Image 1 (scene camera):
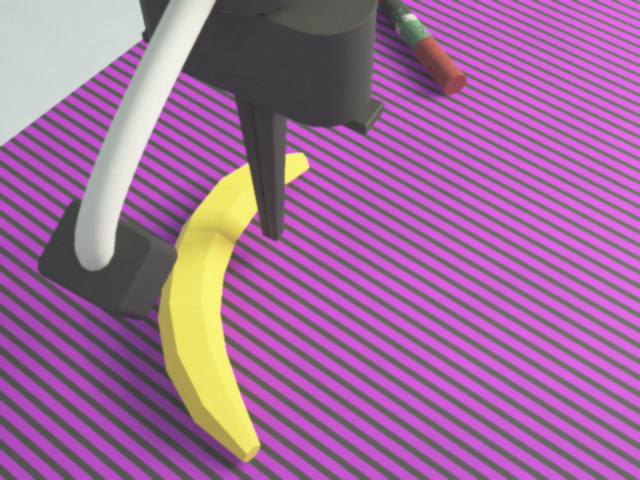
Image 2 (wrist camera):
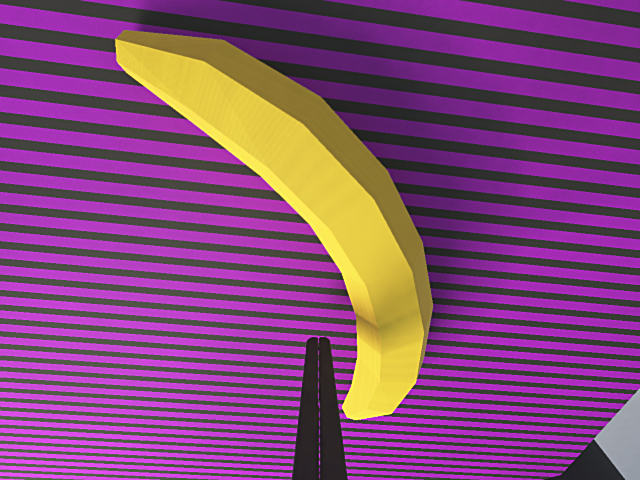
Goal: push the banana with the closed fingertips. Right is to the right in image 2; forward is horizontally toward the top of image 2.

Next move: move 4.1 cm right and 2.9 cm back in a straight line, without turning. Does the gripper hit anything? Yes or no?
Yes
